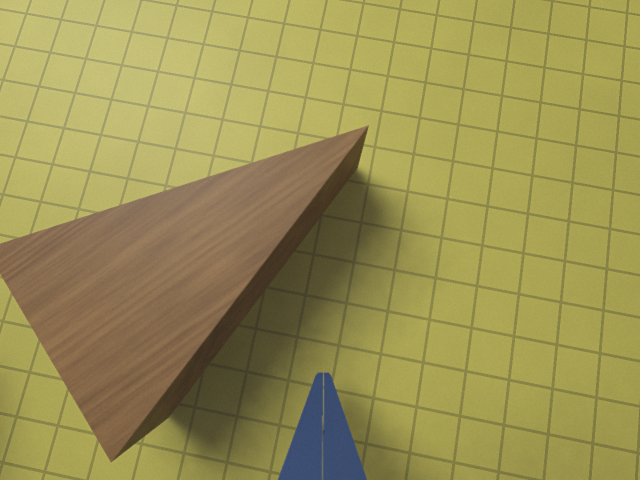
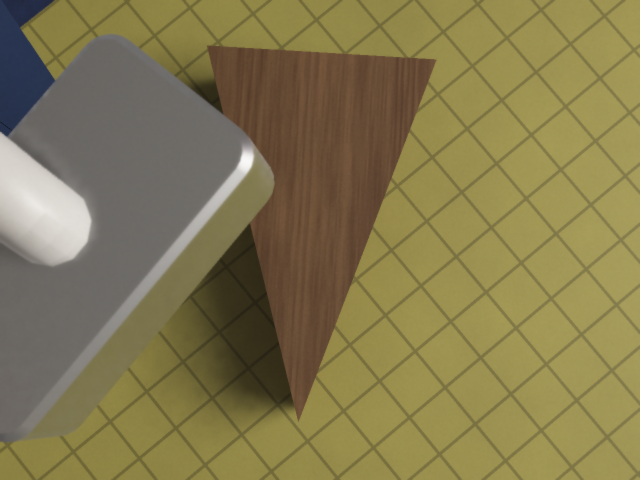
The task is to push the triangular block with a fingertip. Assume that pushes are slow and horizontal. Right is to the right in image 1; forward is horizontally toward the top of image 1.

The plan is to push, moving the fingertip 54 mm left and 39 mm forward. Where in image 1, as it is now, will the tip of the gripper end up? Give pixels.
(182, 269)

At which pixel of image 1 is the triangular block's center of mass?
(183, 275)

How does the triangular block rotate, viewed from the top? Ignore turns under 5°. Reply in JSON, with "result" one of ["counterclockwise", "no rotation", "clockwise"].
{"result": "no rotation"}
